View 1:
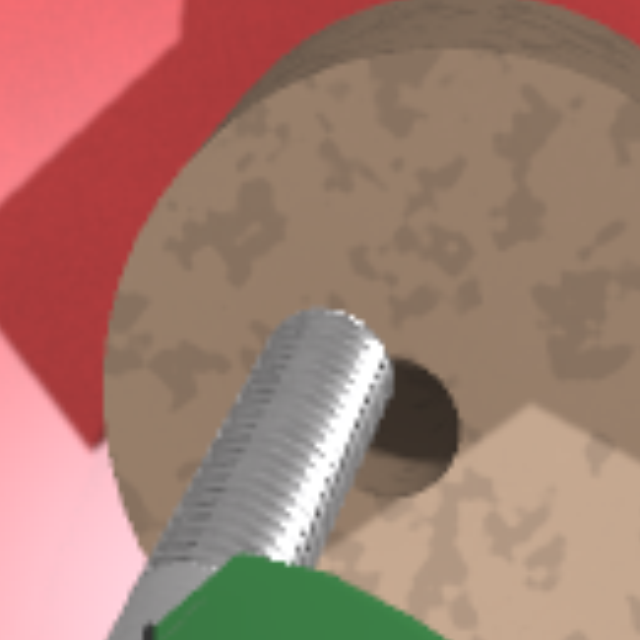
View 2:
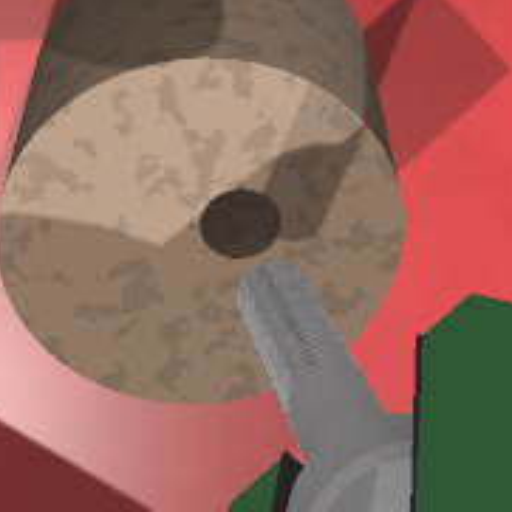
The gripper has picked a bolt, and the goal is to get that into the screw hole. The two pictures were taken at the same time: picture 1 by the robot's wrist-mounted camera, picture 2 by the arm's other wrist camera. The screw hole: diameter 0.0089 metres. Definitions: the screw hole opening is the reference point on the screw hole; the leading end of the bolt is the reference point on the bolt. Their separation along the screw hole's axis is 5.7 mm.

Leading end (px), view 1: (330, 364)
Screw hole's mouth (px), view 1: (388, 427)
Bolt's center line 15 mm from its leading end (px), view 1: (263, 501)
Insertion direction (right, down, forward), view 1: [0.18, -0.01, 0.98]
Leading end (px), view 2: (272, 294)
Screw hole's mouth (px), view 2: (240, 224)
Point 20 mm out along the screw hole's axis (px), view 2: (243, 344)
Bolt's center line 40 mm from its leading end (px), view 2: (367, 478)
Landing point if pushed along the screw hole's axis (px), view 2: (270, 262)
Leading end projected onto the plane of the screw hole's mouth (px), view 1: (338, 340)
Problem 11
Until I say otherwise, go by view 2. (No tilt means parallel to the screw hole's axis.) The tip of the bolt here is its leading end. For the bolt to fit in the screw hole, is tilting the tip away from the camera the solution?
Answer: No
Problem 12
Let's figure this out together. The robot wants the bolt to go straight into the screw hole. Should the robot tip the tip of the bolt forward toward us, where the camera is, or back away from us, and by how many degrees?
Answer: Forward toward us, 15.5 degrees.
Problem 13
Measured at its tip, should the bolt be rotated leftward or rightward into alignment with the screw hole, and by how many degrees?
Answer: Rightward, 9.2°
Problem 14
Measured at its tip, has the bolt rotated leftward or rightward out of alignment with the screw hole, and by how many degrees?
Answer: Leftward, 9.2°
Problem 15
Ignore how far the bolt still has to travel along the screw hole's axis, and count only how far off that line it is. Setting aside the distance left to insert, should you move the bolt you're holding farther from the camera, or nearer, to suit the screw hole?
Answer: Nearer
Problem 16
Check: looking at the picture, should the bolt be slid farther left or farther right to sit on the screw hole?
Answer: Farther left
